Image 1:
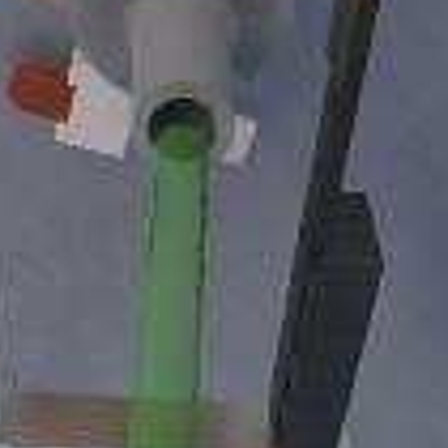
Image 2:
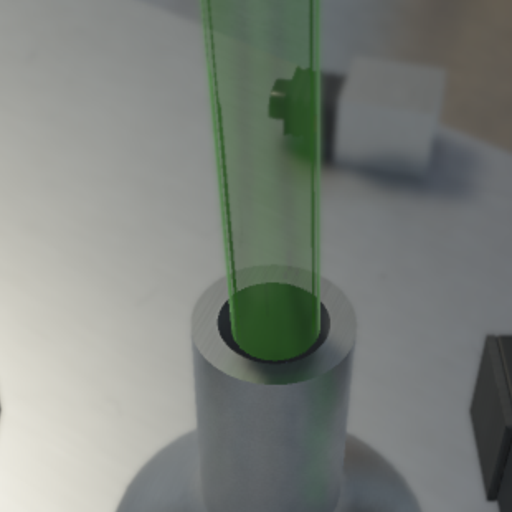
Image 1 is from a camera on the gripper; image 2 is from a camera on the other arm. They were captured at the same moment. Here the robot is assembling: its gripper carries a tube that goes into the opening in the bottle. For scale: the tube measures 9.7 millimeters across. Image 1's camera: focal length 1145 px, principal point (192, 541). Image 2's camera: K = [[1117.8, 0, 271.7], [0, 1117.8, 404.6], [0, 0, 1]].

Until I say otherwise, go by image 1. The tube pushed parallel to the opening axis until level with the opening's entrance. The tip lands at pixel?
(182, 143)
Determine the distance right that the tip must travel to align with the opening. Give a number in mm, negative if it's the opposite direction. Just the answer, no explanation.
0.1
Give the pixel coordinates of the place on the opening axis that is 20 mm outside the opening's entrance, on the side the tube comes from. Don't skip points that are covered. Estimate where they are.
(183, 199)
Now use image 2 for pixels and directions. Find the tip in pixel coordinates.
(275, 326)
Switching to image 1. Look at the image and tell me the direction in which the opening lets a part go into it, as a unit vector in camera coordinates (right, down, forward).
[-0.02, -0.79, 0.61]
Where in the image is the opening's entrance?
(182, 130)
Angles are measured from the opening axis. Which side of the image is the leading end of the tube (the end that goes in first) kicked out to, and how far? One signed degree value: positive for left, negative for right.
-3°
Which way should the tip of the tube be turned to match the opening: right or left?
Left
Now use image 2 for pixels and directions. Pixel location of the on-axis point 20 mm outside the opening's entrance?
(276, 179)
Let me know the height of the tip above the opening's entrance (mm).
1.9 mm
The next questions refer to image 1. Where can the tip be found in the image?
(182, 149)
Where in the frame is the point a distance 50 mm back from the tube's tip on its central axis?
(169, 349)
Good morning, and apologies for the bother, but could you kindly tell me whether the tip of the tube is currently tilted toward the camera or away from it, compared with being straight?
Toward
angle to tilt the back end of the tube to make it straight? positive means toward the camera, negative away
+2°
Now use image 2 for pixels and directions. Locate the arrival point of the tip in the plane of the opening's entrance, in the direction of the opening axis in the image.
(275, 338)
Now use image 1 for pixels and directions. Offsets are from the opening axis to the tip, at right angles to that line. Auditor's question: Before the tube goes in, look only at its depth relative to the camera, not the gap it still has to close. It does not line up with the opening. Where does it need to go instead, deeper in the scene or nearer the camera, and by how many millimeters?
Nearer the camera, 2.5 mm
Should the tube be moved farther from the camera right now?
No
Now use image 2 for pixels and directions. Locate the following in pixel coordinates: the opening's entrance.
(273, 321)
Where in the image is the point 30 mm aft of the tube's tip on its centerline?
(265, 99)
